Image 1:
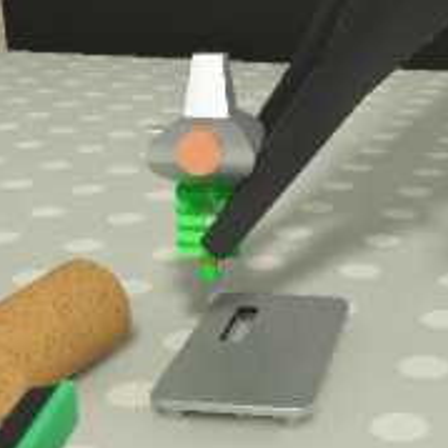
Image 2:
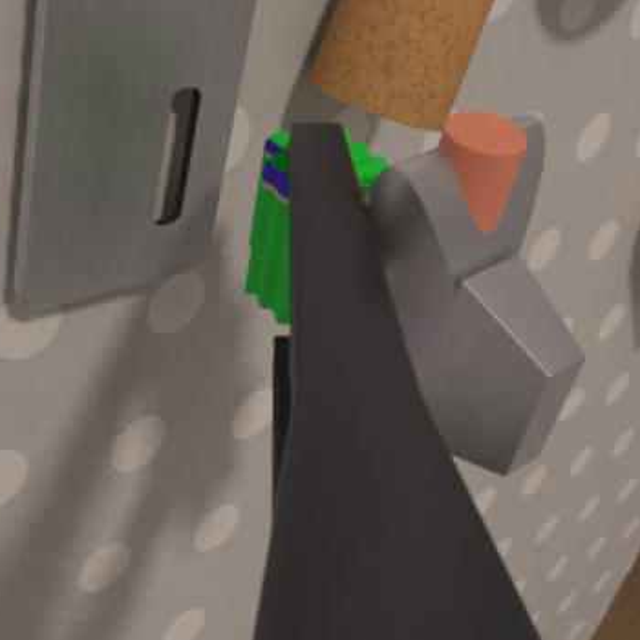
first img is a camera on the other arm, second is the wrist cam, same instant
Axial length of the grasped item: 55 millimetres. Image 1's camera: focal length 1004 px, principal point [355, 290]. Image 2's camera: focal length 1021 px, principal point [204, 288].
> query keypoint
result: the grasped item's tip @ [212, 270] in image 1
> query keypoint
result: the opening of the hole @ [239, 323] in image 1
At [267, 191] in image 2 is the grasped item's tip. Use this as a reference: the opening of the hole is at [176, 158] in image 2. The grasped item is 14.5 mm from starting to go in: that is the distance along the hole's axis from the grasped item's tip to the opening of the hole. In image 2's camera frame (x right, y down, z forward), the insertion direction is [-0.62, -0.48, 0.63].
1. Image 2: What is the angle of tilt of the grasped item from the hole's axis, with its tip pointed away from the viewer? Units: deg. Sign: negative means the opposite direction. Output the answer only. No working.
-2.9

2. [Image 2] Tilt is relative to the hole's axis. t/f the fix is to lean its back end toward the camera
true

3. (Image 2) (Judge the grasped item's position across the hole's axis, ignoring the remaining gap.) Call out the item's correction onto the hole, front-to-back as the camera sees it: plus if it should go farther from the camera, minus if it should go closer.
-5.9 mm

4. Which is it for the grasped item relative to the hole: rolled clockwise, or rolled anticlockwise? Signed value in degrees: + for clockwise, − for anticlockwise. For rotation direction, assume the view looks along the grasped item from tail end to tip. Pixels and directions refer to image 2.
-9.5

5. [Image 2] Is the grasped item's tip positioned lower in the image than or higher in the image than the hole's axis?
higher

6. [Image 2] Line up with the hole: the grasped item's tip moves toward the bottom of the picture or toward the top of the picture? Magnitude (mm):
down, 3.4 mm

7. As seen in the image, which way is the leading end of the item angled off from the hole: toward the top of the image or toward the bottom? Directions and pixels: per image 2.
top

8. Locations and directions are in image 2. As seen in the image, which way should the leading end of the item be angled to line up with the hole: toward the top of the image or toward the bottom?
bottom

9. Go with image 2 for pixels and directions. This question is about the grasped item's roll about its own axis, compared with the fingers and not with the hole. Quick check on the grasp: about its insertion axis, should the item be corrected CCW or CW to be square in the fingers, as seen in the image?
CCW

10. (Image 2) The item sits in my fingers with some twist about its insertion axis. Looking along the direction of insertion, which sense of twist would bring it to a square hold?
Counterclockwise

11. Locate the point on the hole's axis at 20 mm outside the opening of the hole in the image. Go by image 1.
[237, 252]

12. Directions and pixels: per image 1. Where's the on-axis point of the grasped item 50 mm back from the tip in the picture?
[210, 75]

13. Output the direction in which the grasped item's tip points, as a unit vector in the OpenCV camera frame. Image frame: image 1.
[-0.03, 0.96, 0.26]

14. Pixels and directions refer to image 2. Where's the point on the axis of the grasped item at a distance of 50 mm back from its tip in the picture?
[512, 392]

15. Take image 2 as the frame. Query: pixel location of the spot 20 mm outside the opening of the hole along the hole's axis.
[257, 212]

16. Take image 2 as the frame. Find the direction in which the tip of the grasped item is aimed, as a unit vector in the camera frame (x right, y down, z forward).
[-0.59, -0.57, 0.57]

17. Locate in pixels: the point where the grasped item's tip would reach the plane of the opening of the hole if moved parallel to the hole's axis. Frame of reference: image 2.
[209, 154]

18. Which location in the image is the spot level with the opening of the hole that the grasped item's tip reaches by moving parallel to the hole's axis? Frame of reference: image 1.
[214, 321]

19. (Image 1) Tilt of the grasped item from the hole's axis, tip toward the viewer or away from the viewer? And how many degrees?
toward, 5.9 degrees

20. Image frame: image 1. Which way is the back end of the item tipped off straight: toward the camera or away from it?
The back end is tipped away from the camera.

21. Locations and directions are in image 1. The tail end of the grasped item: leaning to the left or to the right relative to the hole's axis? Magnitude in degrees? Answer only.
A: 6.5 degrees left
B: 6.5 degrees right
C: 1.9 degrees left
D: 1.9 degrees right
D
